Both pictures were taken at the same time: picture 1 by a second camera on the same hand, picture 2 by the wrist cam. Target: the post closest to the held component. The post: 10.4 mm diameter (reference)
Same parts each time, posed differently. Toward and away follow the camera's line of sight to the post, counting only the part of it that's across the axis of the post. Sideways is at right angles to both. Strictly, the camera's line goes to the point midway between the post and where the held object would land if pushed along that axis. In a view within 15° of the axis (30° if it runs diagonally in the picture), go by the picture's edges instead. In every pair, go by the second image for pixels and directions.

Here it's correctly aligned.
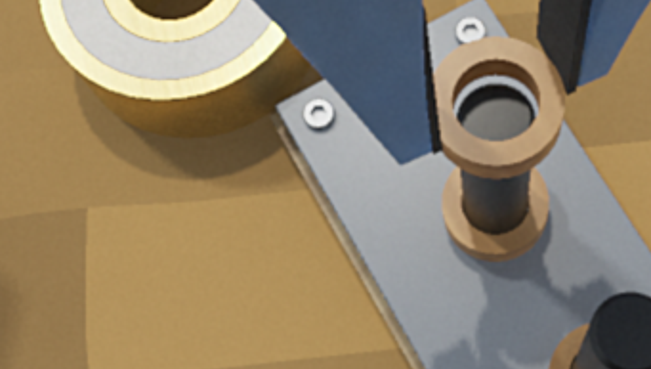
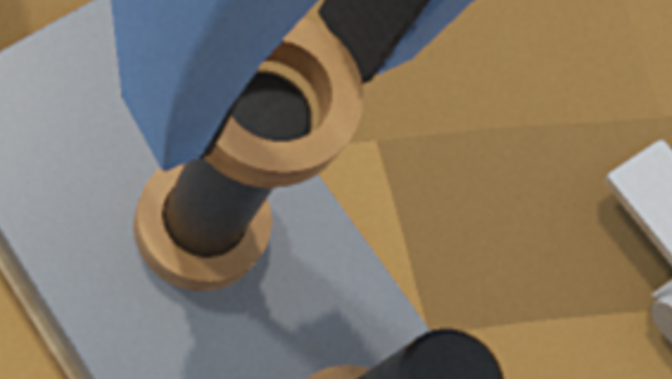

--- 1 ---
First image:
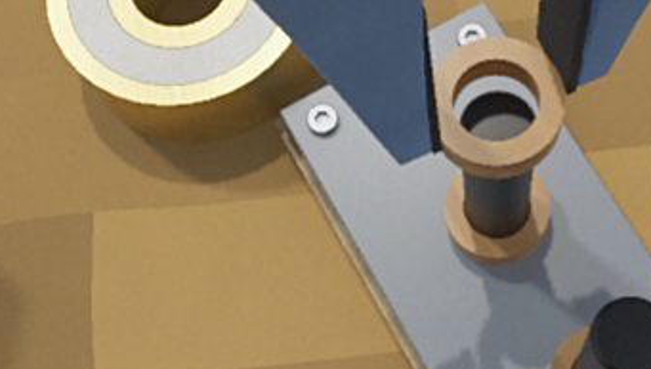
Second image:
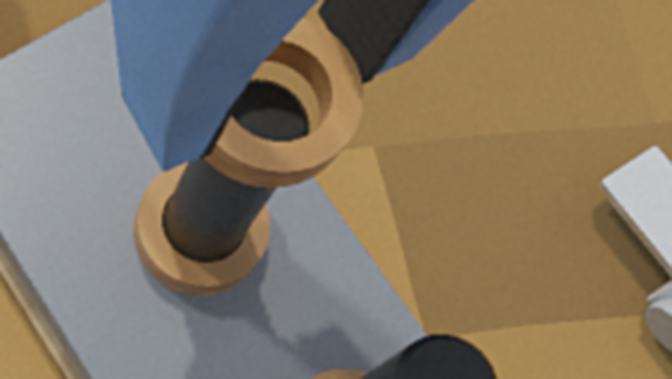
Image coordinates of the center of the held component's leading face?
[265, 110]

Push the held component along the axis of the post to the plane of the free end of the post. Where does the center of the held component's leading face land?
[259, 121]

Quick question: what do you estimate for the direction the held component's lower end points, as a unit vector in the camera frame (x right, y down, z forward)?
[0.00, 0.33, 0.94]

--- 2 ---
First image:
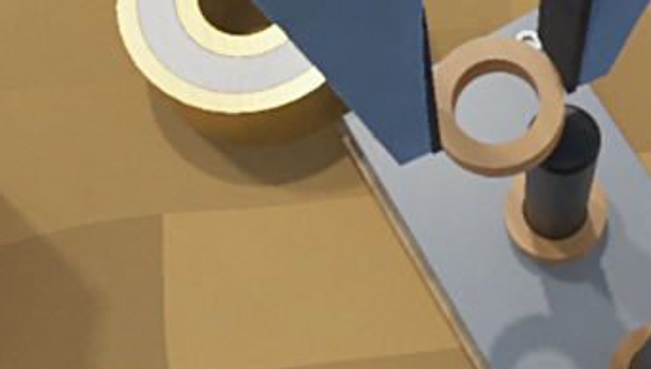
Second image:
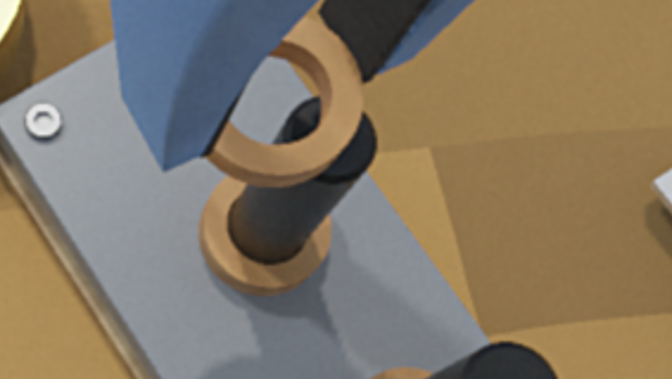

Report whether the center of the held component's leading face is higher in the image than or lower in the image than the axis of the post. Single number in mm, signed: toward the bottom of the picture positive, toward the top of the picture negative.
0

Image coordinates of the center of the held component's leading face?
[267, 107]

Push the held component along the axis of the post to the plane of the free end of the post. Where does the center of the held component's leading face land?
[250, 138]

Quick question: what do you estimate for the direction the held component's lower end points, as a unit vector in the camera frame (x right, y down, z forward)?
[0.06, 0.26, 0.96]

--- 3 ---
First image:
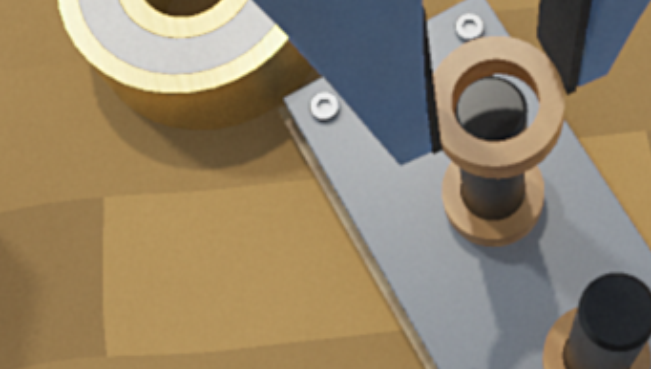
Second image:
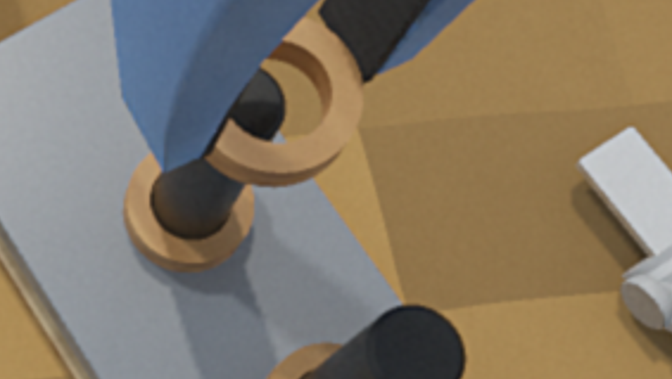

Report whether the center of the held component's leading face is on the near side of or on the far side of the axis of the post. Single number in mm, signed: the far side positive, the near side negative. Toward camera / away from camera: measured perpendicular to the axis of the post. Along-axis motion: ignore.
-3

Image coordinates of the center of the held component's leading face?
[267, 109]

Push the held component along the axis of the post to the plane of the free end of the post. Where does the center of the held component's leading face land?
[252, 137]

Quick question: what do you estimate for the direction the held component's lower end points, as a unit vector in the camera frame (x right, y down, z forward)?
[0.05, 0.31, 0.95]
